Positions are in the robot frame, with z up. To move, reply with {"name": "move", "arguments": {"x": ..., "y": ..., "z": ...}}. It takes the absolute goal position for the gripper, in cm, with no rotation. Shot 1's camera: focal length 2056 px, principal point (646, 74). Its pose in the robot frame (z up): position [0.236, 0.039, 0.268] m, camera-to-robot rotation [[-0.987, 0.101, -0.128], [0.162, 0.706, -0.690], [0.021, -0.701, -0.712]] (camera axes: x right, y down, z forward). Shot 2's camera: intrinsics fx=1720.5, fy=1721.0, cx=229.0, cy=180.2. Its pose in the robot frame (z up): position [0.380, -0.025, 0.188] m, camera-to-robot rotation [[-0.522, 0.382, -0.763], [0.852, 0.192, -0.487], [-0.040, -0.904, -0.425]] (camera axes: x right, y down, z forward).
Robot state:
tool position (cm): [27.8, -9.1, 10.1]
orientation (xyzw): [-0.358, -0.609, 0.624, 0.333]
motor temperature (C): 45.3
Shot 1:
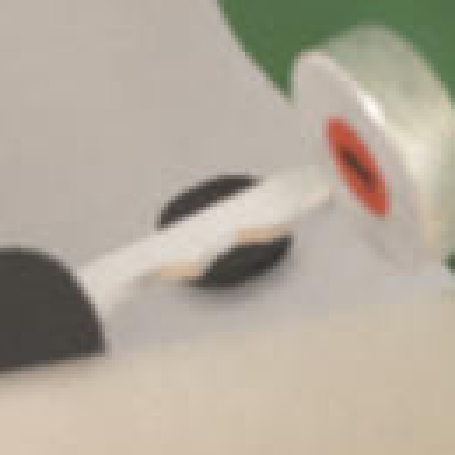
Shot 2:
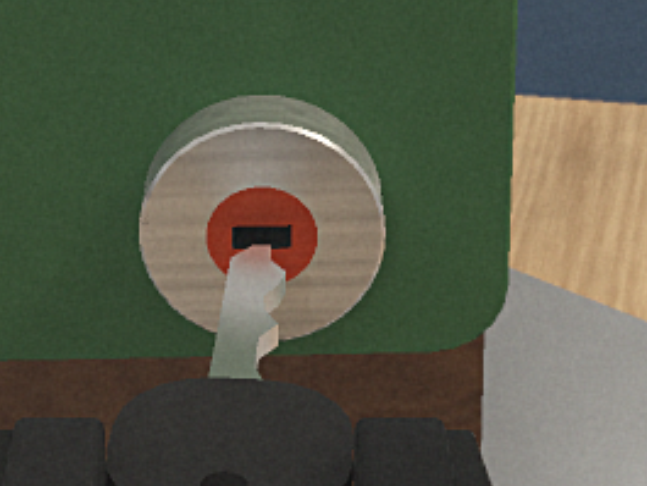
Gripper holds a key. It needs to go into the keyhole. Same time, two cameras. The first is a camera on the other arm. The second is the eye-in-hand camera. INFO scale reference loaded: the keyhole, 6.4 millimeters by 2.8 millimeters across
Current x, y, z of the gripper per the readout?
[27.8, -9.1, 10.1]

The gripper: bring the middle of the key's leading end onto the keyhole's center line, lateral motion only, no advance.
{"name": "move", "arguments": {"x": 27.8, "y": -9.1, "z": 10.1}}

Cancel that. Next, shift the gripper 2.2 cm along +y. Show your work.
Now at [27.8, -9.1, 10.1]
Move by [0.0, 2.2, 0.0]
x: 27.8 + 0.0 = 27.8
y: -9.1 + 2.2 = -6.9
z: 10.1 + 0.0 = 10.1
So: {"name": "move", "arguments": {"x": 27.8, "y": -6.9, "z": 10.1}}

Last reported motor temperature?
45.3 C
